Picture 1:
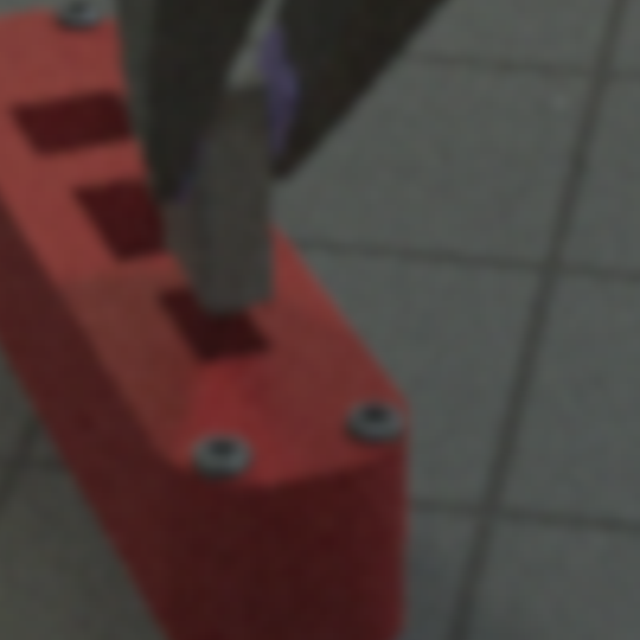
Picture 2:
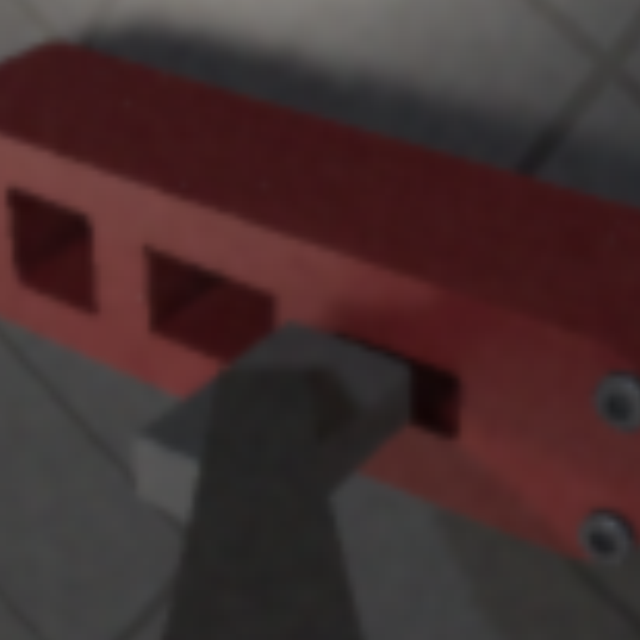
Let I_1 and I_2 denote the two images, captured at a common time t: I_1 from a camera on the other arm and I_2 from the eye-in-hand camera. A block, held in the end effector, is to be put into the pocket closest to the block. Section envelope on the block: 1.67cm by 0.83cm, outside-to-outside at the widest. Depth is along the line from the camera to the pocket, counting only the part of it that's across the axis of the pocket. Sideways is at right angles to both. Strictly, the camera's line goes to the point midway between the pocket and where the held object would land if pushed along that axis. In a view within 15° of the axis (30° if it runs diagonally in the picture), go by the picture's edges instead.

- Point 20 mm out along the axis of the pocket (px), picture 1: x=205, y=163
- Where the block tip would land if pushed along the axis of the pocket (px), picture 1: x=221, y=301
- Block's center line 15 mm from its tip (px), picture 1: x=215, y=156
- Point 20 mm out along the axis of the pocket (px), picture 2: x=288, y=477
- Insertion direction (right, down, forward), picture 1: [-0.02, 0.73, 0.68]
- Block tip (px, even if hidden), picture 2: x=347, y=371
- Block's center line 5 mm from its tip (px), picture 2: x=322, y=392
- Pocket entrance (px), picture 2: x=393, y=385
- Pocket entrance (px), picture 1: x=213, y=321
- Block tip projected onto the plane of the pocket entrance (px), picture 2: x=365, y=356
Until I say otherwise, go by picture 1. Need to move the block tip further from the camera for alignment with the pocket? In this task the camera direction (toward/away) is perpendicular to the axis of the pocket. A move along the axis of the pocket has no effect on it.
No
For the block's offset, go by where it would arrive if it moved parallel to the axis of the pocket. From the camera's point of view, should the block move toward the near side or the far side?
Toward the near side.
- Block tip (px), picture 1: x=220, y=274
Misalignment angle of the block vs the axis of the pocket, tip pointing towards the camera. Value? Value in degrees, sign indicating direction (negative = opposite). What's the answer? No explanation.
0
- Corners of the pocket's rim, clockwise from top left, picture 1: x=151, y=292, x=224, y=277, x=276, y=351, x=200, y=366
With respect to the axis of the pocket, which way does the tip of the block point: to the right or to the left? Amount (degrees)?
0°
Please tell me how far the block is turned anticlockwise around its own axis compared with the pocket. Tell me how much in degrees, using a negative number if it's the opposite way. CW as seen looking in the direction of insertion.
-1
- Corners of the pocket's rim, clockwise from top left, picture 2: x=329, y=327, x=463, y=375, x=459, y=443, x=329, y=393
